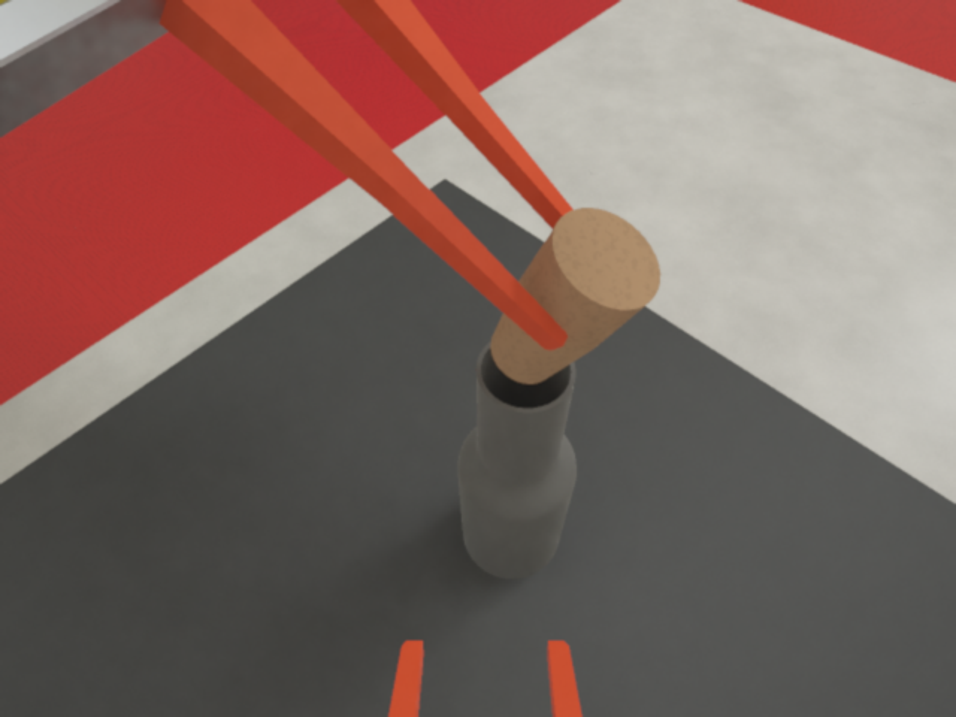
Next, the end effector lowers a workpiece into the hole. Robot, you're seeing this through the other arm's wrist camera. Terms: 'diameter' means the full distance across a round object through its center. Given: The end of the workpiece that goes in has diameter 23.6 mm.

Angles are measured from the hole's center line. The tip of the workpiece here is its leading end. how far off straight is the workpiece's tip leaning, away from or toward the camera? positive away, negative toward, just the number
+4.3°
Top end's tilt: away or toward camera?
toward
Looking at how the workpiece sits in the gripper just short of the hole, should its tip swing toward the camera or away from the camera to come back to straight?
Its tip should swing 4.3° toward the camera.
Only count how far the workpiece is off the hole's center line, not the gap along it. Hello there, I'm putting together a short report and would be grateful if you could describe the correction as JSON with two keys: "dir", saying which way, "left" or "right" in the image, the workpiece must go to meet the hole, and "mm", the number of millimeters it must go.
{"dir": "right", "mm": 1.0}
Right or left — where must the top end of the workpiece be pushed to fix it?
It must be pushed to the left.
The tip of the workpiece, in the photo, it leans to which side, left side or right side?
left
